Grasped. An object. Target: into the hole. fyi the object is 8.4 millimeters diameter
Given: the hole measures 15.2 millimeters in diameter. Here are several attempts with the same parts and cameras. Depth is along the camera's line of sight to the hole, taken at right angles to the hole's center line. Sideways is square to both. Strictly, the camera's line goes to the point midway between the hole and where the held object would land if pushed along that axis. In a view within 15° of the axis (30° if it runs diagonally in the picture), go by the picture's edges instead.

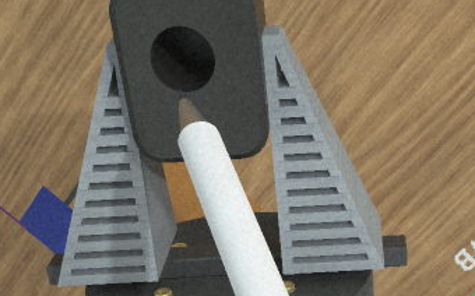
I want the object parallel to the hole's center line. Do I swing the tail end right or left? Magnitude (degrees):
25.6° left
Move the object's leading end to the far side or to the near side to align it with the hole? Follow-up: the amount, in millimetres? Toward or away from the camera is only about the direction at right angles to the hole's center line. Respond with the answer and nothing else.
2 mm to the far side
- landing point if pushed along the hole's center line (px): (197, 59)

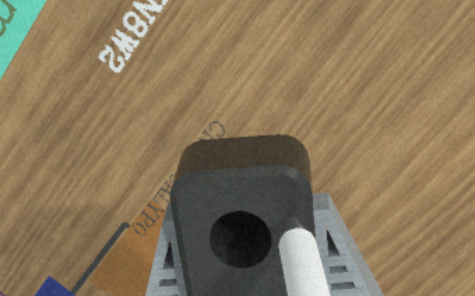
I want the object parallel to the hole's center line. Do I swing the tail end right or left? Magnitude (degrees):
5.0° left
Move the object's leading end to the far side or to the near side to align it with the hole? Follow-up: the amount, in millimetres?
8 mm to the far side
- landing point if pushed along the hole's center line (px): (290, 214)

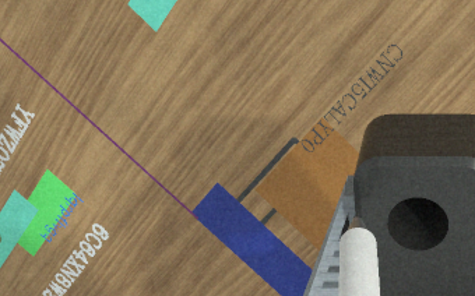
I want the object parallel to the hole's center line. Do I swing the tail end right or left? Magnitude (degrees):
6.1° left
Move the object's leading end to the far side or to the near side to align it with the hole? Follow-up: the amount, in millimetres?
2 mm to the far side
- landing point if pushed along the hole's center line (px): (358, 208)

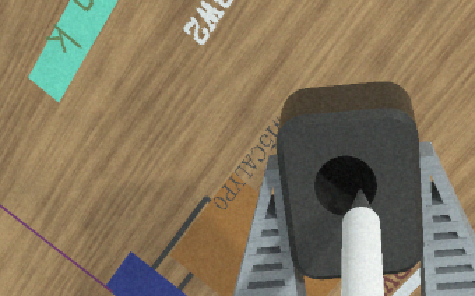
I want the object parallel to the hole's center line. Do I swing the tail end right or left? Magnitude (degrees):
0.5° right
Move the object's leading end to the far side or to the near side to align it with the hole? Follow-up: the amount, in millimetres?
0 mm
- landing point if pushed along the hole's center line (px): (360, 186)

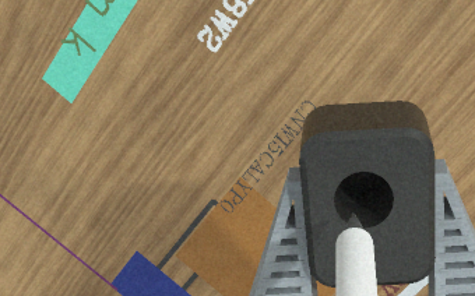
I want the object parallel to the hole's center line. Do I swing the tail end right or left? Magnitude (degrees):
0.3° left
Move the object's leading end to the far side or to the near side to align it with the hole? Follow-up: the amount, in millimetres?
1 mm to the far side
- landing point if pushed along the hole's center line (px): (352, 196)
